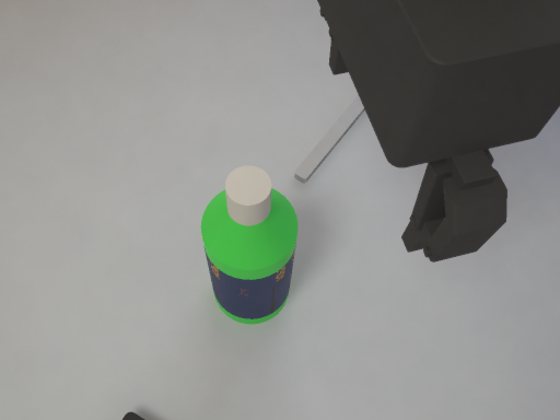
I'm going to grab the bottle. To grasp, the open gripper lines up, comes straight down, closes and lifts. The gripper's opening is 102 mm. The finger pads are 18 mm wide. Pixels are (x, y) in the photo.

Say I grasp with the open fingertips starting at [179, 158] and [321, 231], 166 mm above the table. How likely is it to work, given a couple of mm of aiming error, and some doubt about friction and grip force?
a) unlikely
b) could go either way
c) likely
c
